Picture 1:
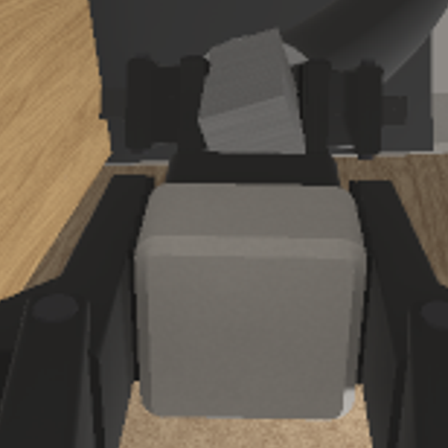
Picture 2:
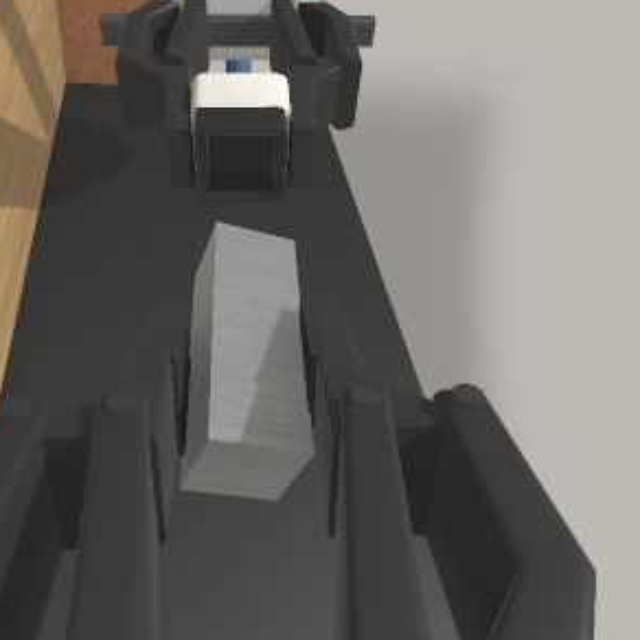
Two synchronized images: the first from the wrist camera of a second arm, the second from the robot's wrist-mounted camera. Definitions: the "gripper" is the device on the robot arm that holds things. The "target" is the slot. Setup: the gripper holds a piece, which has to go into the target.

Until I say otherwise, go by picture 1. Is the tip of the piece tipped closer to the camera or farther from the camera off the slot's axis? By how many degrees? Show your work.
Tip at (254, 147)
50 mm back along its center line: (254, 74)
If it were straight, that would be at (256, 68)
The difference has a component of 6.1 px farther from the camera
At about 3.51 px/mm, that's 6.1 / 3.51 = 1.7 mm
Its back end leans asin(1.7 / 50) = 2° that way, so its tip points closer to the camera
Answer: closer, 2 degrees
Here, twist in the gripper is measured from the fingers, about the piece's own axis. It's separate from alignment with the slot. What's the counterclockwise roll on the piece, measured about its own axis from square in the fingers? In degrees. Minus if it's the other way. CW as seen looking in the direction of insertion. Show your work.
Across its tip, its midline runs from (212, 159) to (296, 135)
Square in the fingers, that would run from (209, 146) to (298, 148)
So it's rolled about 19° clockwise
Answer: -19
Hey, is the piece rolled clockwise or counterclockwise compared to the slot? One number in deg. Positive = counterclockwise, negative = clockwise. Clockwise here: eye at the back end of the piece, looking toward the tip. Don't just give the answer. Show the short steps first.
Across its tip, its midline runs from (212, 159) to (296, 135)
Matched to the slot, that would run from (209, 146) to (298, 148)
So it's rolled about 19° clockwise
Answer: -19
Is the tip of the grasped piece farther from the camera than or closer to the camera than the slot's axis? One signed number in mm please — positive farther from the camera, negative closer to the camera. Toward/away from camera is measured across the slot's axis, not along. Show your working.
Tip at (254, 147), slot at (251, 225)
Gap along the axis ≈ 42.1 mm
Pushed straight in, it lands at (251, 255)
Its miss has a component of 30.0 px farther from the camera
Scale that way ≈ 5.25 px/mm
Offset = 30.0 / 5.25 = 5.7 mm
Answer: 5.7
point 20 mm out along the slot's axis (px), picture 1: (253, 170)
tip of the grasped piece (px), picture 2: (243, 259)
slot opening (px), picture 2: (241, 168)
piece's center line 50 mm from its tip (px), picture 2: (244, 450)
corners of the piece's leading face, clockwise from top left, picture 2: (216, 221), (294, 240), (267, 292), (194, 277)
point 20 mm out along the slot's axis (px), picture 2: (242, 214)
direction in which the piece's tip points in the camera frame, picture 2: [-0.04, -0.72, 0.70]
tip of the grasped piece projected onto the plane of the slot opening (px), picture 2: (241, 152)
